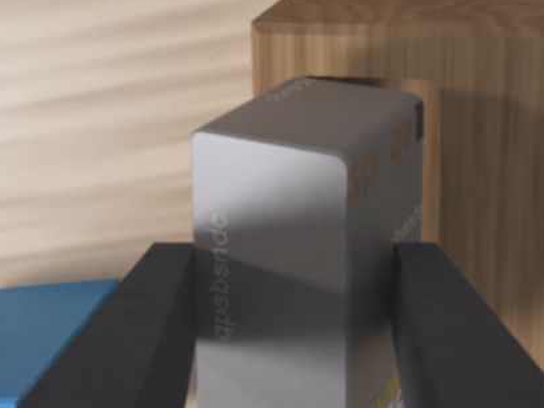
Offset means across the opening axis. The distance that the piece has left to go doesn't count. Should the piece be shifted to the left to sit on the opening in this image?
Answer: No
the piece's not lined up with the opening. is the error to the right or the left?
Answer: to the left
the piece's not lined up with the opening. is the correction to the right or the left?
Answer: to the right
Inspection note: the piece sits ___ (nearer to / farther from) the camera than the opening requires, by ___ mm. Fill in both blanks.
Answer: Nearer to, 2 mm
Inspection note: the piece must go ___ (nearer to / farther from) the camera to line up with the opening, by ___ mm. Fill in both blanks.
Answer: Farther from, 2 mm
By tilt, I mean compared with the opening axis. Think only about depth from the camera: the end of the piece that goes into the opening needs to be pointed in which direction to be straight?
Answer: Away from the camera
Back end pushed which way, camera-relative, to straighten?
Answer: Toward the camera.
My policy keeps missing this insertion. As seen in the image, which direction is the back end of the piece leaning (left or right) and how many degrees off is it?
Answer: Left, 15 degrees
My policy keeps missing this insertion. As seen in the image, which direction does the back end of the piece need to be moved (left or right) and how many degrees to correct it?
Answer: Right, 15 degrees
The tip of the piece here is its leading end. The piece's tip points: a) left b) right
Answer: b
